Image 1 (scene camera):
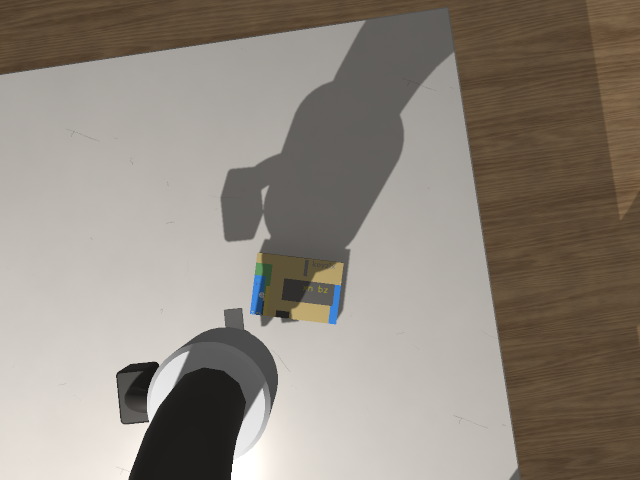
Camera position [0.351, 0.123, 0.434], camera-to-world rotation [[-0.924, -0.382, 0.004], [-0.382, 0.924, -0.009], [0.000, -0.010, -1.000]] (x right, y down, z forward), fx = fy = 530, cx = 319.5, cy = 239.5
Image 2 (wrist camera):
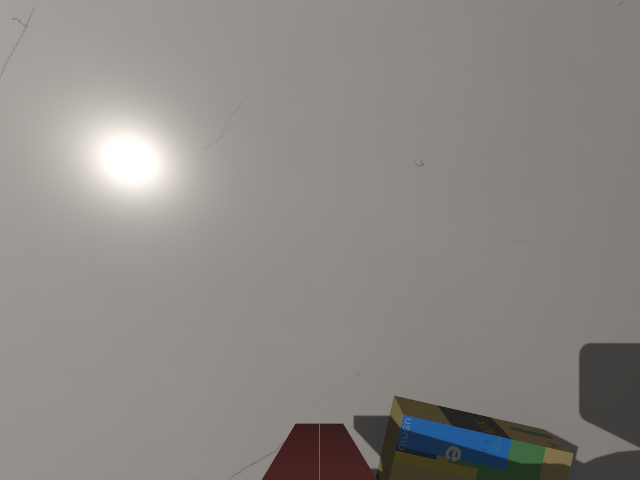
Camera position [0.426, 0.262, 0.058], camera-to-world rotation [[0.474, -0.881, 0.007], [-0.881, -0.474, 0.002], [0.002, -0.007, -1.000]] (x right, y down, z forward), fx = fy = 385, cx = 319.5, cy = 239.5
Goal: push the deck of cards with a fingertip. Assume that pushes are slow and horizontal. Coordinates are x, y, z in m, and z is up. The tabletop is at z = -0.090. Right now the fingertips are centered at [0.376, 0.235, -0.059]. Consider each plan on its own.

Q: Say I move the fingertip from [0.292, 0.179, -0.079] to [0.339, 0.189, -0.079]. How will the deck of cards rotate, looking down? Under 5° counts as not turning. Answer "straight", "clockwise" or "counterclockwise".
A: clockwise

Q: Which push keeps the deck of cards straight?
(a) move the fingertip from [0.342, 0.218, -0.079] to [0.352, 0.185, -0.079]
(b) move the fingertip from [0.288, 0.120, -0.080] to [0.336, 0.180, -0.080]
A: (a)

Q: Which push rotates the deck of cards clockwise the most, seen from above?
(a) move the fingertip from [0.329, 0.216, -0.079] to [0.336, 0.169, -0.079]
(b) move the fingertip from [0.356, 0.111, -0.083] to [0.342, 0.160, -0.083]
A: (b)

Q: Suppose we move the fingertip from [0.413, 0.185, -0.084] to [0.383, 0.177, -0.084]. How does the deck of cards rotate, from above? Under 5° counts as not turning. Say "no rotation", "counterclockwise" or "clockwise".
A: no rotation

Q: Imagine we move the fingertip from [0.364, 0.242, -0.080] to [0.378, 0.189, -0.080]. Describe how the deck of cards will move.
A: It slides, and turns clockwise by about 20° (seen from above).

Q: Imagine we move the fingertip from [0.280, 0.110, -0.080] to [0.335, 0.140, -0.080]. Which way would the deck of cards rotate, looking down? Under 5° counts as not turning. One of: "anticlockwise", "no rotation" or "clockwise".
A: anticlockwise
